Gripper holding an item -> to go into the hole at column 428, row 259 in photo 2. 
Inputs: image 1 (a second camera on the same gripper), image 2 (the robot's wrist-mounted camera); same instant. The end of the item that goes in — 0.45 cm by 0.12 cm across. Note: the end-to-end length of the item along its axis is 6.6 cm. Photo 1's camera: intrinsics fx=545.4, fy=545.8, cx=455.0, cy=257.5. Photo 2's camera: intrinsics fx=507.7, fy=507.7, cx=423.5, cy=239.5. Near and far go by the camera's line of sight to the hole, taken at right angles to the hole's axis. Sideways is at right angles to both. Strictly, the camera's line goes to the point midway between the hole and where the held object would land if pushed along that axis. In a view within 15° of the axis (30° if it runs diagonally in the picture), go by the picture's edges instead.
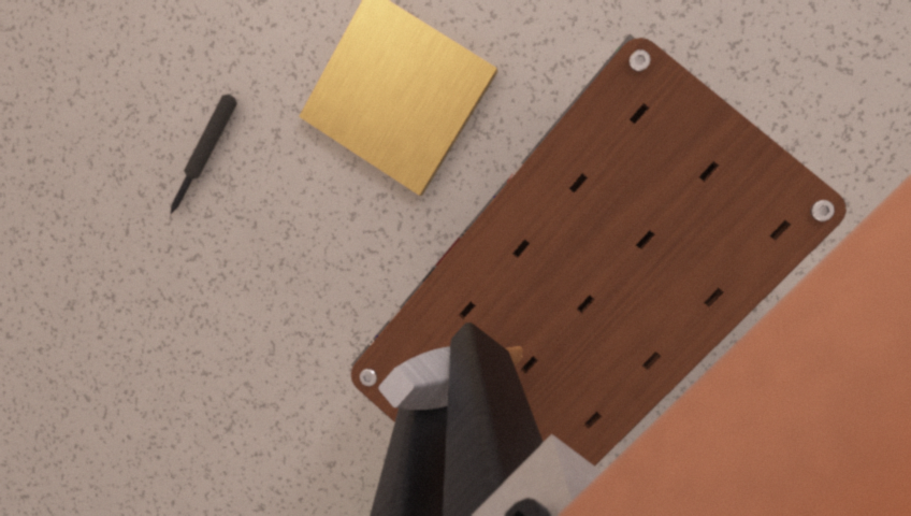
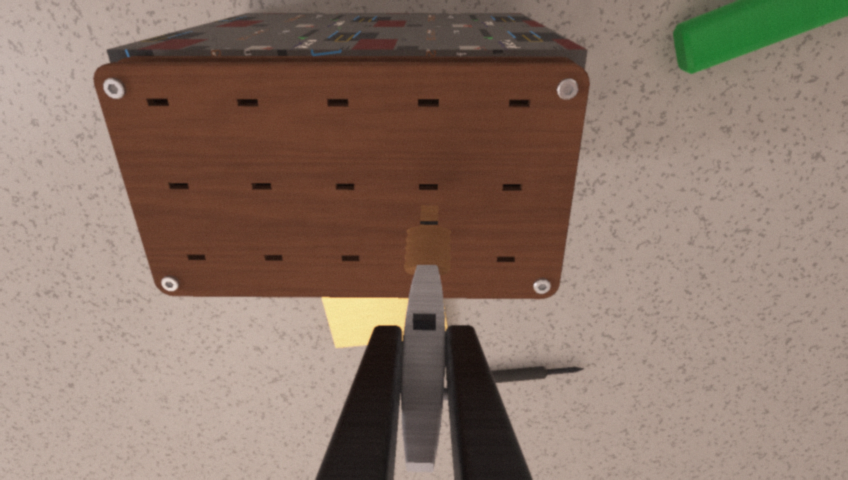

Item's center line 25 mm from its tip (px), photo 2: (426, 281)
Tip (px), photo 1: (516, 361)
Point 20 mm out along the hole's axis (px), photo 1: (454, 327)
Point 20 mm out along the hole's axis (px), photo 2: (427, 299)
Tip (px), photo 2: (429, 206)
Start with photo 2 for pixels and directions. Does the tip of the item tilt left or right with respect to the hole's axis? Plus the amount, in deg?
Right, 1 deg
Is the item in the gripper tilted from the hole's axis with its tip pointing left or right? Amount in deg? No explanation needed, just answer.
Right, 1 deg
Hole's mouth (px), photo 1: (466, 310)
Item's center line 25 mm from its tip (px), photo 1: (485, 368)
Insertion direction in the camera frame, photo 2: [0.02, -0.48, 0.88]
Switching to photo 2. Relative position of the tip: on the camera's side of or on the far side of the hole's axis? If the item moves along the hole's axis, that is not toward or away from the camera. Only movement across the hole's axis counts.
Camera's side
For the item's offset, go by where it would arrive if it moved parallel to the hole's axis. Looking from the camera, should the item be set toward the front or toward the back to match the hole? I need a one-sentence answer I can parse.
It should be set toward the back.
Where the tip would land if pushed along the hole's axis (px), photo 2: (429, 200)
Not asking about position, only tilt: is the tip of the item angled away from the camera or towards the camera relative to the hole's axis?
Towards
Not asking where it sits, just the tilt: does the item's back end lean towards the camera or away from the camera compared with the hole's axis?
Away
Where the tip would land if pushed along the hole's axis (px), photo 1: (517, 356)
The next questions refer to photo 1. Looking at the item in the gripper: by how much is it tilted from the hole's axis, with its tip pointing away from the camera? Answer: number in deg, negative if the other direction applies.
7
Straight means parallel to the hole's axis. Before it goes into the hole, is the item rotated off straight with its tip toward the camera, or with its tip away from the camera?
It's rotated with its tip away from the camera.
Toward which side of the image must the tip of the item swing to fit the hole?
Left
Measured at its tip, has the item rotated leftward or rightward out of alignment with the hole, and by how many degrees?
Rightward, 16°
